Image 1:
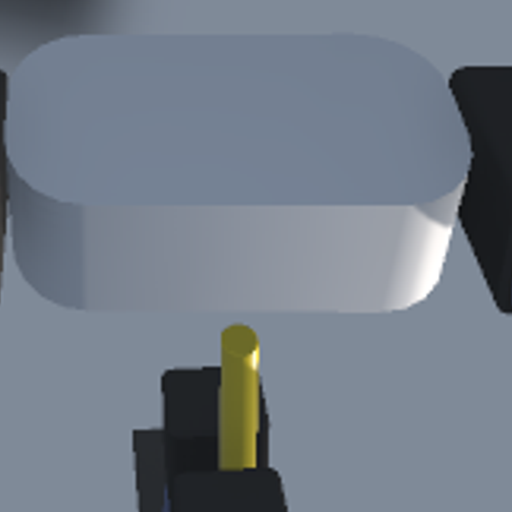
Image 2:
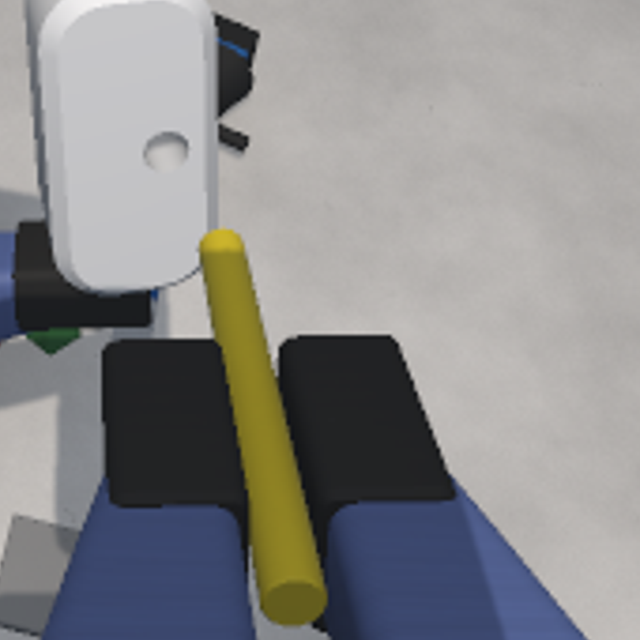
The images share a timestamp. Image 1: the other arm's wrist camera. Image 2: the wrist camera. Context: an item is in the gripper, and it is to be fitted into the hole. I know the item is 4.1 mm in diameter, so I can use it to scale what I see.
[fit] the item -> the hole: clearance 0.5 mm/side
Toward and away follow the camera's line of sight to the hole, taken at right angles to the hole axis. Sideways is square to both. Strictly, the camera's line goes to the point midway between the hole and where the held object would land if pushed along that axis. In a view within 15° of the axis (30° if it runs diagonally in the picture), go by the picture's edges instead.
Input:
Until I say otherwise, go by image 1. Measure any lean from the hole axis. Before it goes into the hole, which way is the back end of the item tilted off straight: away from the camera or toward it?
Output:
The back end is tilted 7° toward the camera.
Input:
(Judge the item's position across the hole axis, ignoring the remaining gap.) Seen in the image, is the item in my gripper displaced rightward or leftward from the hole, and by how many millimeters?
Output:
Rightward, 4.1 mm
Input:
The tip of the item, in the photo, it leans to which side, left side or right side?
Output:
left
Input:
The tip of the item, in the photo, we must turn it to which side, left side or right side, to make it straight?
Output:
right
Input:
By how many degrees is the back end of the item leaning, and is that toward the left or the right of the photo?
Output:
4°, toward the right.
